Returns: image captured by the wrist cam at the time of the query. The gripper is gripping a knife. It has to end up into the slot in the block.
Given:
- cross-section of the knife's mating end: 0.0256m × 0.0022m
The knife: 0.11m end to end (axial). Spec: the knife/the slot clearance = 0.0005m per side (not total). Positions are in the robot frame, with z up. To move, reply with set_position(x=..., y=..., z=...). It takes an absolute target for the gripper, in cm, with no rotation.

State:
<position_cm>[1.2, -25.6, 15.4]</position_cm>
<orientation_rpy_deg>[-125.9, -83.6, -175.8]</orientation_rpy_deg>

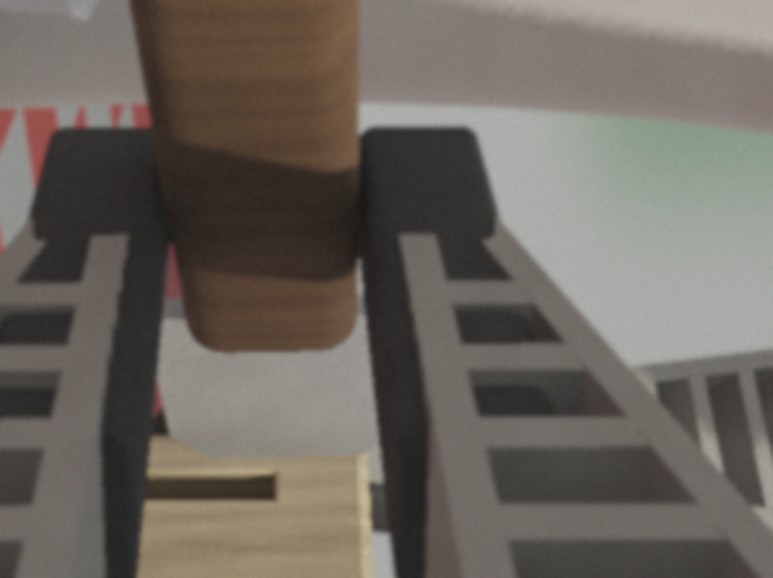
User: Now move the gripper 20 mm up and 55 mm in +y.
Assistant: set_position(x=1.2, y=-20.1, z=17.4)
